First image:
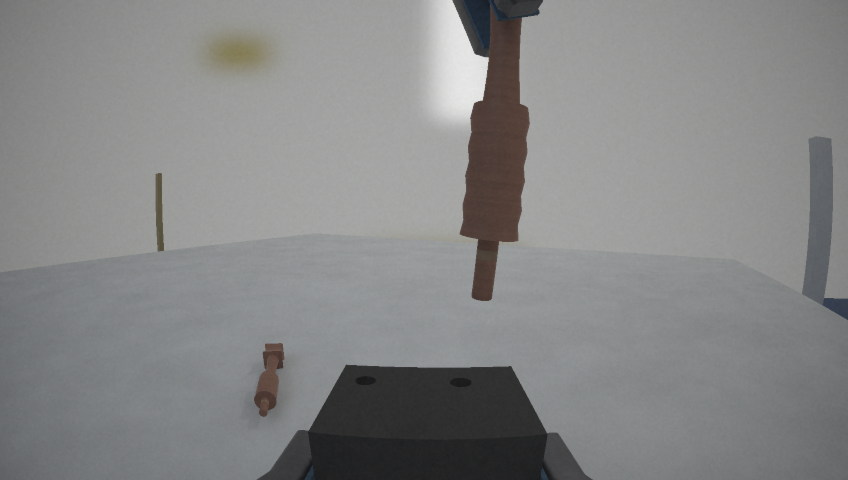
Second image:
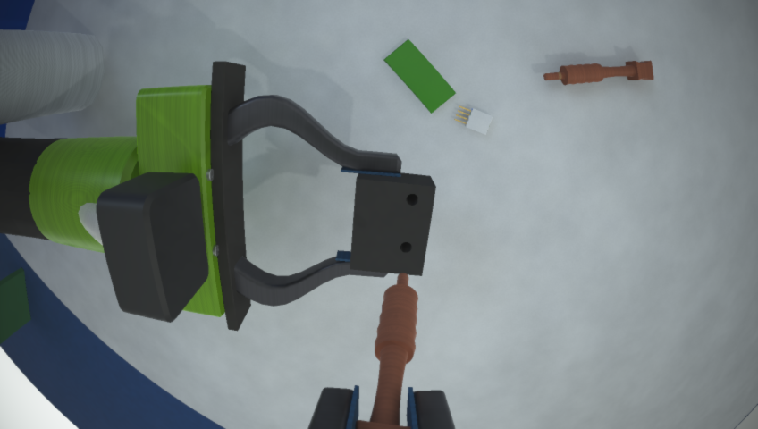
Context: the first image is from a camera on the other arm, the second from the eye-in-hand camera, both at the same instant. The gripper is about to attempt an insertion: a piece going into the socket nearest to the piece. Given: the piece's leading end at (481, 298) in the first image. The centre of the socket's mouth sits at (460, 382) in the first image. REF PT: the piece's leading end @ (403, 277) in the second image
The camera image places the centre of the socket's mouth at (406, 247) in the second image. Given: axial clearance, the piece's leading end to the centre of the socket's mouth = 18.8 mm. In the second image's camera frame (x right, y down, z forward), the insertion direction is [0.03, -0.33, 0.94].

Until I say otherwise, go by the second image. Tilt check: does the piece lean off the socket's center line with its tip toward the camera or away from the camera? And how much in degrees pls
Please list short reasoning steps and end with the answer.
If it were straight, the piece would be seen about 30° from end-on
It's seen about 34° from end-on
Its back end leans 34 - 30 = 4° away from the camera, so its tip points toward the camera
Answer: Toward, 4°
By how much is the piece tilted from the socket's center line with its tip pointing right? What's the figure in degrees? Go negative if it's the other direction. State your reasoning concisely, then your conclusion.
Tip at (403, 277)
50 mm back along its center line: (389, 390)
If it were straight, that would be at (409, 381)
The difference has a component of 20.8 px left
At about 4.21 px/mm, that's 20.8 / 4.21 = 4.9 mm
Its back end leans asin(4.9 / 50) = 6° that way, so its tip points right
Answer: 6
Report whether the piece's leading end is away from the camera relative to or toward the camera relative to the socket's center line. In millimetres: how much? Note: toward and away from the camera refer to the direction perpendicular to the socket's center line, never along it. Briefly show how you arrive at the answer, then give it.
The second image: tip at (403, 277), socket at (406, 247)
The first image: tip at (481, 298), socket at (460, 382)
Let g be the gap along the axis, d the offset away from the second image's camera, and s the offset to the right in the second image
s ≈ -2.0 mm
In the second image it looks 10.7 mm out along the axis: 0.42 g + 0.91 d + 0.02 s = 10.7
In the first image it looks 16.6 mm out along the axis: 0.91 g + 0.12 d + 0.4 s = 16.6
Solving: g = 18.7 mm, d = 3.2 mm
Answer: Away, 3.2 mm
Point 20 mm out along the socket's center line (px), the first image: (463, 290)
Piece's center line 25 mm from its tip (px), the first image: (495, 170)
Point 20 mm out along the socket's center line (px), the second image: (408, 271)
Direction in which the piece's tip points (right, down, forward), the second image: [0.12, -0.40, 0.91]
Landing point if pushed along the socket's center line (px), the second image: (401, 254)
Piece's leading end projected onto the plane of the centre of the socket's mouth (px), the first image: (477, 384)
